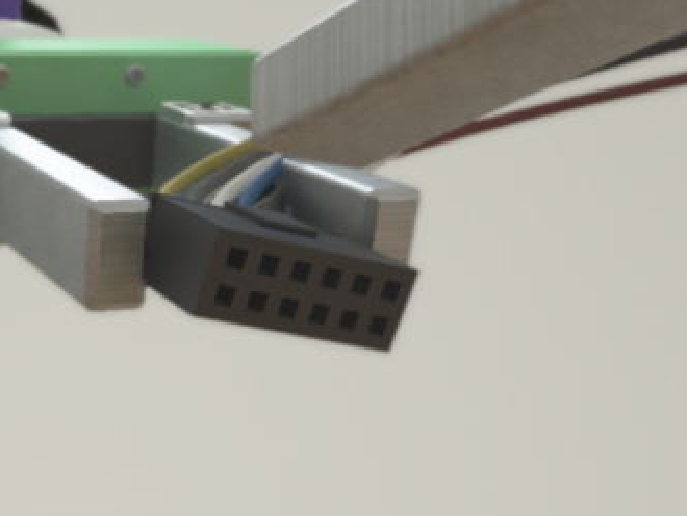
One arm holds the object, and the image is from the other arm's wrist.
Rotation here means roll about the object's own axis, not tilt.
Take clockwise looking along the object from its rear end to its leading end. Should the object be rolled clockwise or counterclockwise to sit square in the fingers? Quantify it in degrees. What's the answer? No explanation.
clockwise, 13°
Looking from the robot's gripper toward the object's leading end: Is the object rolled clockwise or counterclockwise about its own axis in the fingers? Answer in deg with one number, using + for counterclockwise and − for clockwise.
13
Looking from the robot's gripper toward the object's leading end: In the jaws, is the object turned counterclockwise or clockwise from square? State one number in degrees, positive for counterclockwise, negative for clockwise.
13
